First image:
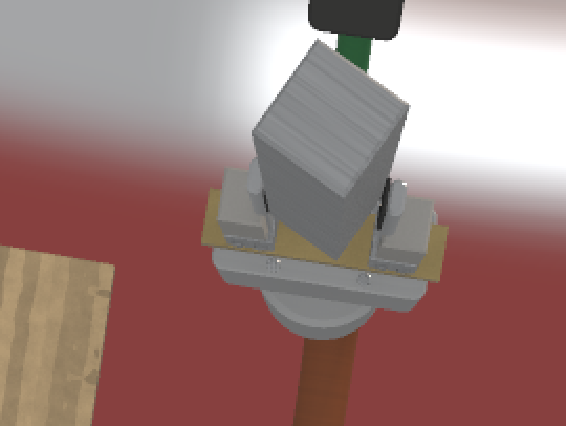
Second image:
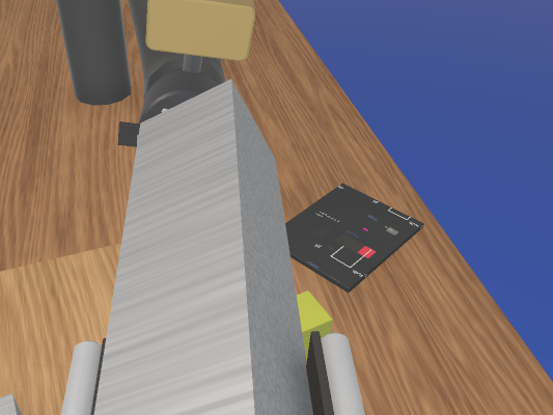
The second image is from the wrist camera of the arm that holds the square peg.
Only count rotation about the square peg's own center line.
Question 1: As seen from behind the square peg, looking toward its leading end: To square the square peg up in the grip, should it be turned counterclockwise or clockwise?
Clockwise
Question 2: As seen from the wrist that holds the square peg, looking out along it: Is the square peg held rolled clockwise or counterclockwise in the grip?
Counterclockwise
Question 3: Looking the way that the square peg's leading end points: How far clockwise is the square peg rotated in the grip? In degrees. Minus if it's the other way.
-26
